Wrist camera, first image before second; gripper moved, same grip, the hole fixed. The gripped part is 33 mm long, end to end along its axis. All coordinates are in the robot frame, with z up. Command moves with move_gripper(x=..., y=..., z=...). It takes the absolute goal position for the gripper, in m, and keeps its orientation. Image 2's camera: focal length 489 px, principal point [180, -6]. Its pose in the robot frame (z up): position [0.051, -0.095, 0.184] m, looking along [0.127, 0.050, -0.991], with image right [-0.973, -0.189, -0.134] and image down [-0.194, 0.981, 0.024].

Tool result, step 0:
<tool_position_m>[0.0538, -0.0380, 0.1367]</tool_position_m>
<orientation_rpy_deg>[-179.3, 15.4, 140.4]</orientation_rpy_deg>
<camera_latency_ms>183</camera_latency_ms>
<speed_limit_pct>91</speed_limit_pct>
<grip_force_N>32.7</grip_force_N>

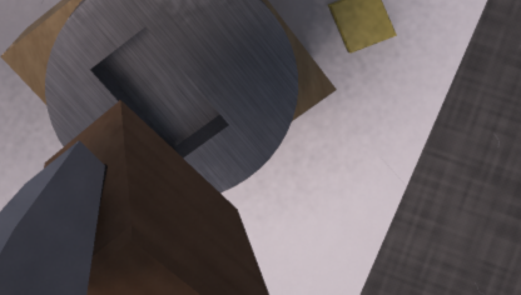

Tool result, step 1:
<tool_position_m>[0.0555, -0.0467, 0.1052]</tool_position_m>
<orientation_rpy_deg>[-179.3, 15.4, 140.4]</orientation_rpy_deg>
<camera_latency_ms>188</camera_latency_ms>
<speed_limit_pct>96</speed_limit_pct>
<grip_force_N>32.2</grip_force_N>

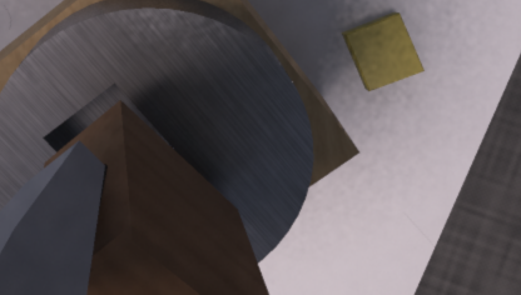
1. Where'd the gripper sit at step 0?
[0.0538, -0.0380, 0.1367]

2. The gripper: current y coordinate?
-0.0467 m

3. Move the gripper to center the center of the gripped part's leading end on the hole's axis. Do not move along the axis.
move_gripper(x=0.0576, y=-0.0443, z=0.1052)
